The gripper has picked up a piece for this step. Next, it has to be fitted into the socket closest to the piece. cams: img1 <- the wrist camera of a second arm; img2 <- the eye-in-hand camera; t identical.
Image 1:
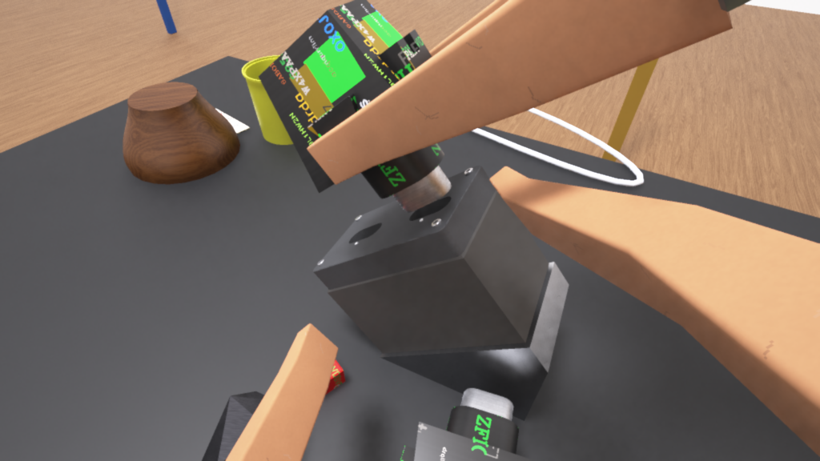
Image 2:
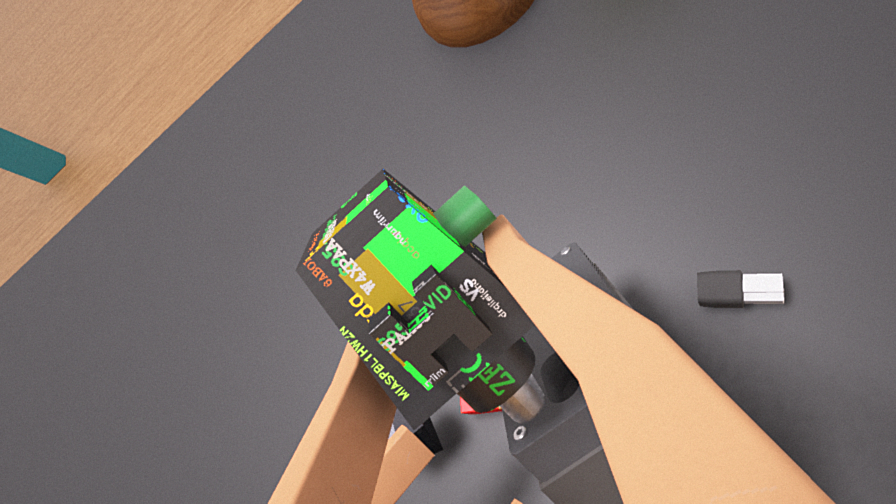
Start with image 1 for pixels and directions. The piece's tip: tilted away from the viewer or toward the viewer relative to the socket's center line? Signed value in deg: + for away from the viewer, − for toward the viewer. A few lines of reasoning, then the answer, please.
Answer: If it were straight, the piece would be seen about 73° from end-on
It's seen about 73° from end-on
Its rear end leans 73 - 73 = 0°
=> 0

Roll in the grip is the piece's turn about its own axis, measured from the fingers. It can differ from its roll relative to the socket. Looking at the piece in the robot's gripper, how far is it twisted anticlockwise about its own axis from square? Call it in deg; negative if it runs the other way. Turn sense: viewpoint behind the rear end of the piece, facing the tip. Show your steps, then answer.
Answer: Across its tip, its midline runs from (407, 208) to (450, 188)
Square in the fingers, that would run from (409, 206) to (448, 191)
So it's rolled about 10° anticlockwise
=> +10

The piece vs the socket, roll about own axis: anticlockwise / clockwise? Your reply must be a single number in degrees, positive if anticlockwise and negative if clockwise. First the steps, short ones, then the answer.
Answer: Across its tip, its midline runs from (407, 208) to (450, 188)
Matched to the socket, that would run from (409, 206) to (449, 190)
So it's rolled about 9° anticlockwise
=> +9

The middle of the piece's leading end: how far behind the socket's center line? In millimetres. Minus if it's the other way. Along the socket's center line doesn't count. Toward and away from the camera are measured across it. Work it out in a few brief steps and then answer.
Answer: Image 1: tip at (428, 199), socket at (429, 208)
Image 2: tip at (523, 396), socket at (559, 375)
Let g be the gap along the axis, d the offset away from image 1's camera, and s the offset to the right in image 1
s ≈ 2.1 mm
In image 1 it looks 3.7 mm out along the axis: 0.95 g + 0.32 d = 3.7
In image 2 it looks -12.1 mm across the axis (right is positive): 0.89 d + 0.46 s = -12.1
Solving: g = 8.8 mm, d = -14.7 mm
=> -14.7
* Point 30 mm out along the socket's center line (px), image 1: (391, 156)
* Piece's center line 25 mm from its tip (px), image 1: (393, 150)
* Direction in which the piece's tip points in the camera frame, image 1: [0.57, 0.75, 0.33]
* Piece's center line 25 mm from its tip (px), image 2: (469, 340)
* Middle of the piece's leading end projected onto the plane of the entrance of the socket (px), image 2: (541, 414)
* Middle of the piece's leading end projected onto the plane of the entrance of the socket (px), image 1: (439, 214)
